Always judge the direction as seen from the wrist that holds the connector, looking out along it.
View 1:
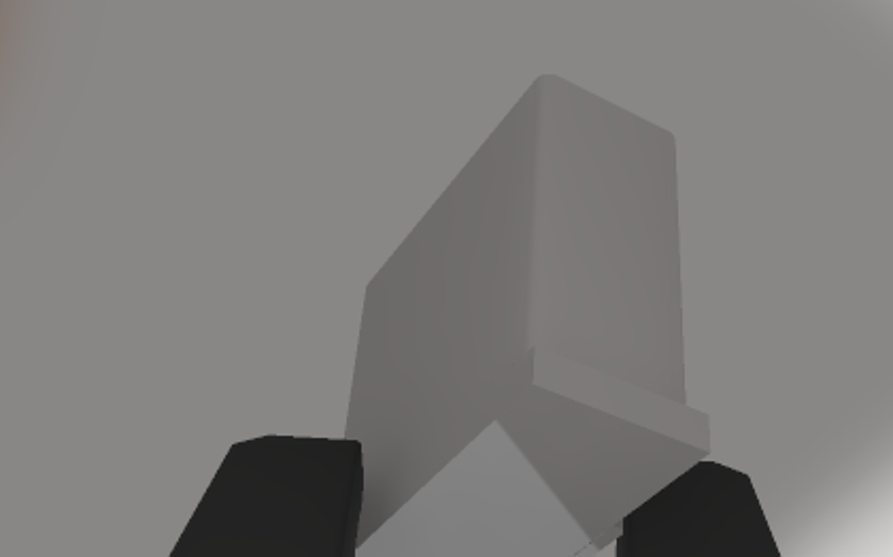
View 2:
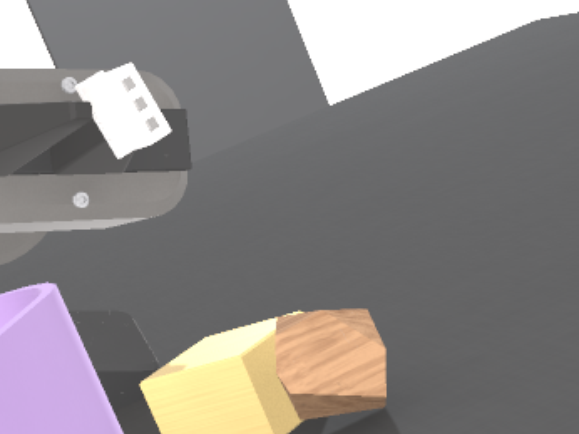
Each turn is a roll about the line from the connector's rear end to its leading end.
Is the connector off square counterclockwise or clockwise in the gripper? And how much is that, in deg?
28 deg clockwise

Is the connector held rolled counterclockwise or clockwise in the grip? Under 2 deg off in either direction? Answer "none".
clockwise
